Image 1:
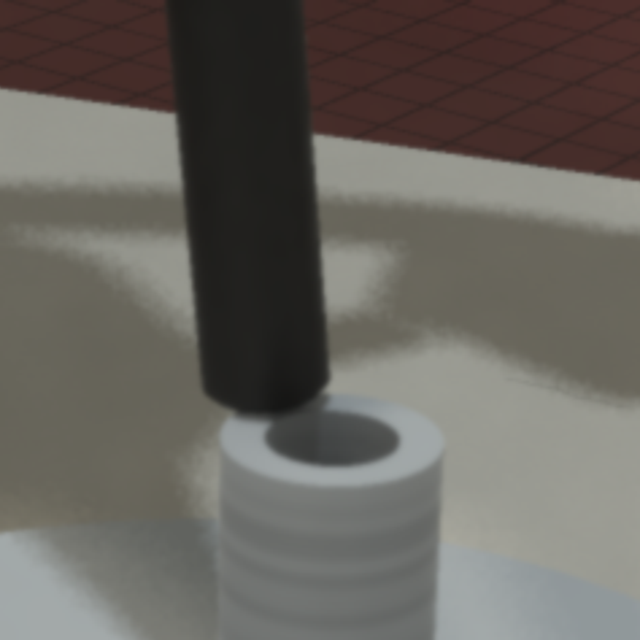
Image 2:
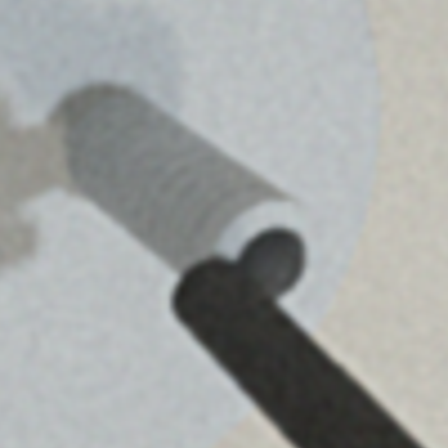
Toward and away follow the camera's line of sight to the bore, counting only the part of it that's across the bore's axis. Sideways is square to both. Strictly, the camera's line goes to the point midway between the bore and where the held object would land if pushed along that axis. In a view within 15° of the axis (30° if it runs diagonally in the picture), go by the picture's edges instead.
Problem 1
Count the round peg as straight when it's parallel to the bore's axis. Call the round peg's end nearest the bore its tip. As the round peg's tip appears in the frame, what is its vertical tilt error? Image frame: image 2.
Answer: Tip tilted up
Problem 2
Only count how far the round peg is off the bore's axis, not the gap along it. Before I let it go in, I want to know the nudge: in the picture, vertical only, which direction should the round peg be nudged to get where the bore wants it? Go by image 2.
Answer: Up
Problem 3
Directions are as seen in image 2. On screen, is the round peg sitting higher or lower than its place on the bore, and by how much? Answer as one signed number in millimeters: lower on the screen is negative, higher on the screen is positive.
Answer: -7 mm
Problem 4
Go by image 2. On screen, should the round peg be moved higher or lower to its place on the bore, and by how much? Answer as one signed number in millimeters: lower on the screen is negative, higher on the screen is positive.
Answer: +7 mm
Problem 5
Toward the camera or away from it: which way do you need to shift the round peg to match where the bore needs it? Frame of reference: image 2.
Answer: Away
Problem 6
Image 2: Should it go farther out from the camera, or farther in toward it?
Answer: Farther out from the camera, 5 mm.
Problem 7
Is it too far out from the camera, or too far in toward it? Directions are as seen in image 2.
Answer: Too far in toward the camera, 5 mm.
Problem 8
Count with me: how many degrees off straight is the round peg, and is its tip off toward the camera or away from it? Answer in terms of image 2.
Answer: 3 degrees, toward the camera.
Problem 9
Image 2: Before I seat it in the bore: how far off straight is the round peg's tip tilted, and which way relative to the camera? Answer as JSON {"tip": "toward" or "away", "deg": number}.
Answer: {"tip": "toward", "deg": 3}
